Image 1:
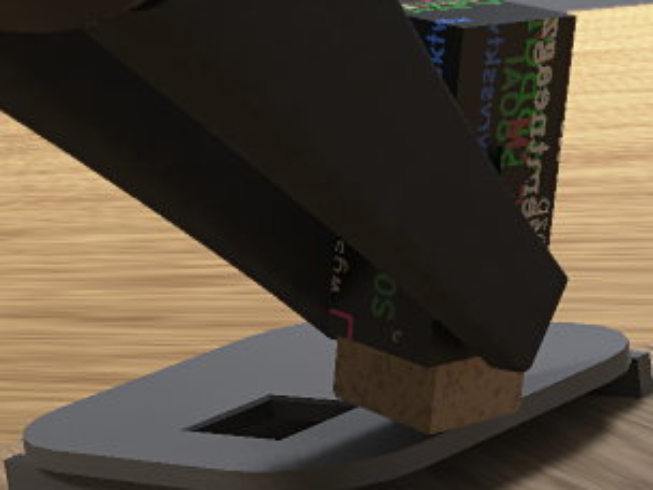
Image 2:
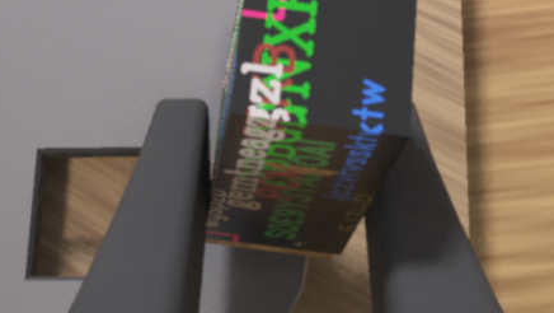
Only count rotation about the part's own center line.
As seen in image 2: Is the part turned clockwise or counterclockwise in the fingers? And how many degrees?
Clockwise, 5°
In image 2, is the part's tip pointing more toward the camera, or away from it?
Away
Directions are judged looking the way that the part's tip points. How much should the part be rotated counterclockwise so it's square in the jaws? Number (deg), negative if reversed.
5
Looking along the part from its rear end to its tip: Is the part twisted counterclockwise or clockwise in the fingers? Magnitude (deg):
Clockwise, 5°
